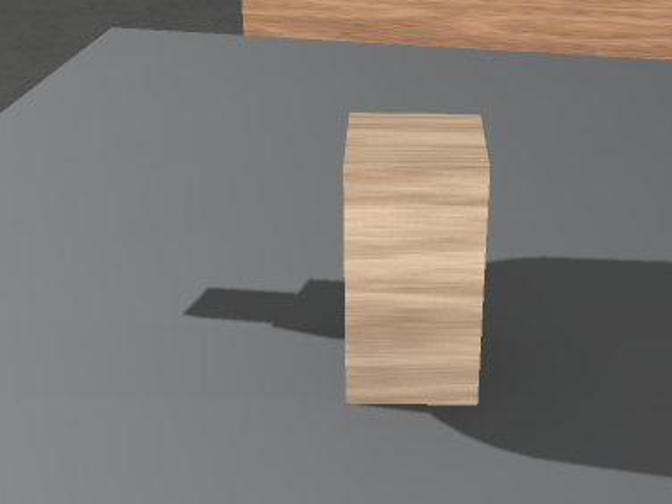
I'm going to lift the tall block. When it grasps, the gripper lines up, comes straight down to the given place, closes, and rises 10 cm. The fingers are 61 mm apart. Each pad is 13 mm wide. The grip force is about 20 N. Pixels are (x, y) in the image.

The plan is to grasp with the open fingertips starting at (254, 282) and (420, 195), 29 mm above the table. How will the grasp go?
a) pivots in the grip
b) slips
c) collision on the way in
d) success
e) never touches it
b
